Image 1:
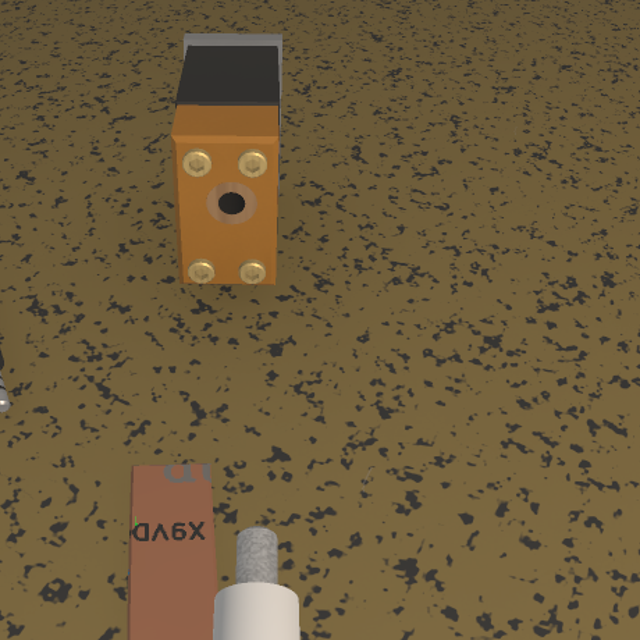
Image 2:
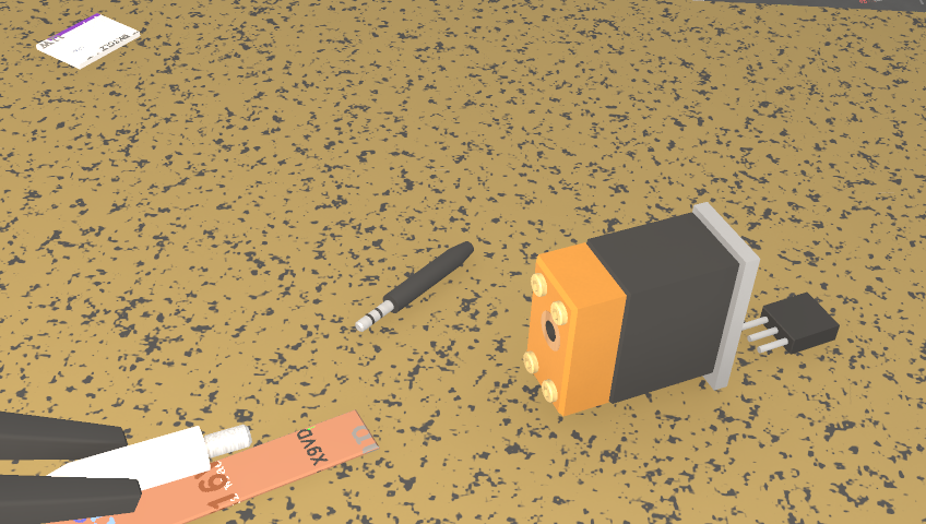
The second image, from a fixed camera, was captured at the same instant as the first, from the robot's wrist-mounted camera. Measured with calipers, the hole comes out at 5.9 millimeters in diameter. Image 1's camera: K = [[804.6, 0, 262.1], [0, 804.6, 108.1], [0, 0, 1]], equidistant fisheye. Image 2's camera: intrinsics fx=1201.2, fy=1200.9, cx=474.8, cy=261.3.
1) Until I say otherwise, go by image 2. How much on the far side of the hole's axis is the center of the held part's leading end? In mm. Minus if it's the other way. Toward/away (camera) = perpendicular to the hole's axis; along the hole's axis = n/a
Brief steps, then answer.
Image 2: tip at (249, 434), hole at (550, 330)
Image 1: tip at (257, 533), hole at (231, 203)
Let g be the gap along the axis, d the offset away from image 2's camera, and s the offset downward in image 2
s ≈ 4.2 mm
In image 2 it looks 75.8 mm out along the axis: 0.93 g + 0.37 d = 75.8
In image 1 it looks 6.1 mm across the axis (right is positive): -0.61 d + 0.79 s = 6.1
Solving: g = 83.3 mm, d = -4.6 mm
Answer: -4.6
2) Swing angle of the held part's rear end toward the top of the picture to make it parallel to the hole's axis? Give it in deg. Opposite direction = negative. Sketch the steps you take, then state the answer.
Tip at (249, 434)
30 mm back along its center line: (122, 471)
If it were straight, that would be at (122, 471)
The difference has a component of 0.6 px toward the bottom of the picture
At about 4.36 px/mm, that's 0.6 / 4.36 = 0.1 mm
Its rear end leans asin(0.1 / 30) = 0° that way
Answer: 0
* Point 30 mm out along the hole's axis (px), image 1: (226, 292)
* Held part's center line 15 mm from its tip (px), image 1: (256, 627)
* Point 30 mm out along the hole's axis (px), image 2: (446, 360)
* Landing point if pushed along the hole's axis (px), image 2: (561, 344)
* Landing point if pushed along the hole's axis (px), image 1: (259, 201)
